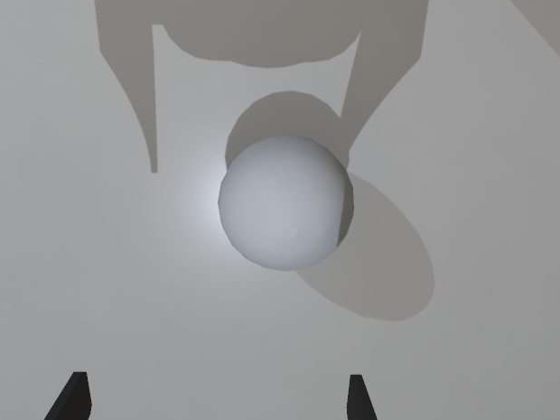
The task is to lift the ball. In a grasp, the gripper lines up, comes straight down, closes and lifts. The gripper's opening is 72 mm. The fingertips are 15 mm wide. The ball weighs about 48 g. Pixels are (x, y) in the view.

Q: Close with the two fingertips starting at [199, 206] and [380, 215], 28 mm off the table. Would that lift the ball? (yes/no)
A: yes
